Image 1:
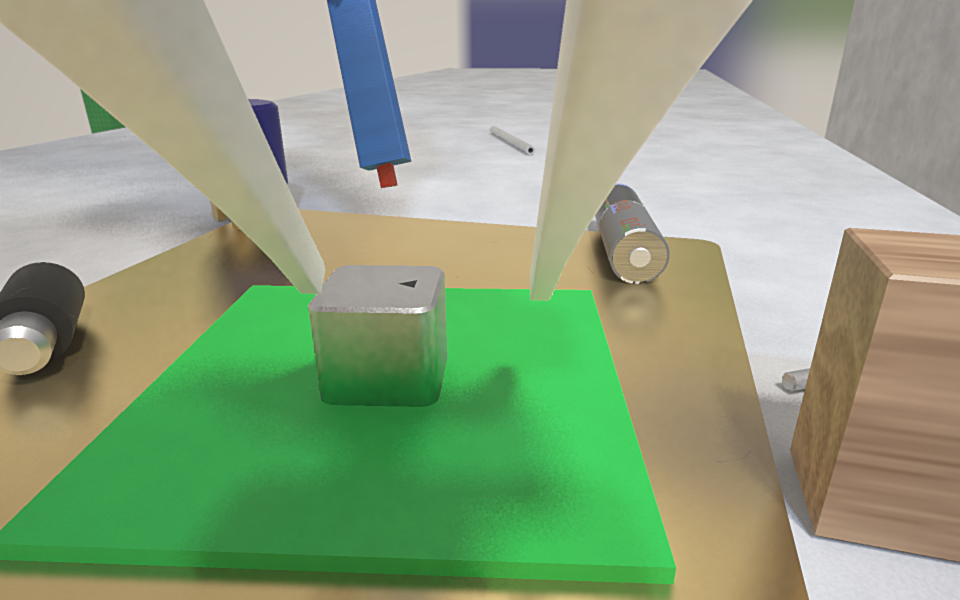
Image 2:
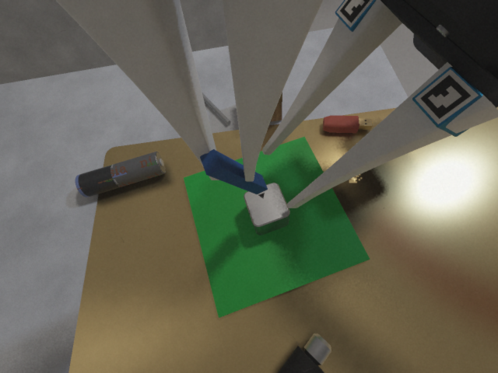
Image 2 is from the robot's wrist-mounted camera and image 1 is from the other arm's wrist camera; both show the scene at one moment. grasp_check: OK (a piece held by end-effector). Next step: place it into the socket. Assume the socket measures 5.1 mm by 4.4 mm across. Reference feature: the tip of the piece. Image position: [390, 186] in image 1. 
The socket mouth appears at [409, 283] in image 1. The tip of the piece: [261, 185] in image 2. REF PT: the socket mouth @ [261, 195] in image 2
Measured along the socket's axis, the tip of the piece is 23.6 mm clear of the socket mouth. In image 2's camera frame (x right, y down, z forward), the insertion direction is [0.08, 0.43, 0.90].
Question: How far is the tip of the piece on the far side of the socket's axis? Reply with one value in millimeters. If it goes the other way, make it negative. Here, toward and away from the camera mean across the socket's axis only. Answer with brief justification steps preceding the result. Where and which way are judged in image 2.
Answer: Image 2: lower end at [261, 185], socket at [261, 195]
Image 1: lower end at [390, 186], socket at [409, 283]
Let g be the gap along the axis, d the offset away from image 2's camera, and s the offset to the right in image 2
s ≈ 0.4 mm
In image 2 it looks 6.4 mm out along the axis: 0.39 g + 0.92 d = 6.4
In image 1 it looks 22.1 mm out along the axis: 0.93 g - 0.14 d - 0.35 s = 22.1
Solving: g = 23.5 mm, d = -3.0 mm
So: -3.0
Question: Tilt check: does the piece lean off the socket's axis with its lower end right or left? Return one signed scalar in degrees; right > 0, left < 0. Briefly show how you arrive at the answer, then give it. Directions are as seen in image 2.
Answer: Lower end at [261, 185]
50 mm back along its center line: [233, 172]
If it were straight, that would be at [254, 142]
The difference has a component of 25.6 px left
At about 2.11 px/mm, that's 25.6 / 2.11 = 12.1 mm
Its top leans asin(12.1 / 50) = 14° that way, so its lower end points right
So: +14
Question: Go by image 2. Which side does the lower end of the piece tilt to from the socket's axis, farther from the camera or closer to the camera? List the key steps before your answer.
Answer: Lower end at [261, 185]
50 mm back along its center line: [233, 172]
If it were straight, that would be at [254, 142]
The difference has a component of 23.3 px closer to the camera
At about 1.81 px/mm, that's 23.3 / 1.81 = 12.9 mm
Its top leans asin(12.9 / 50) = 15° that way, so its lower end points farther from the camera
So: Farther
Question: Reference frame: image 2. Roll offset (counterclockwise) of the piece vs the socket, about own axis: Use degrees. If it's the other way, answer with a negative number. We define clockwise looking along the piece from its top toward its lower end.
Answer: +1
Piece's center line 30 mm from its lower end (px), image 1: [362, 50]
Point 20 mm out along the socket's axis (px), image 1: [405, 202]
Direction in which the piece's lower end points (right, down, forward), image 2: [0.28, 0.14, 0.95]
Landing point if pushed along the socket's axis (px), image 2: [263, 199]
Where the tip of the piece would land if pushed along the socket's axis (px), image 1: [397, 283]
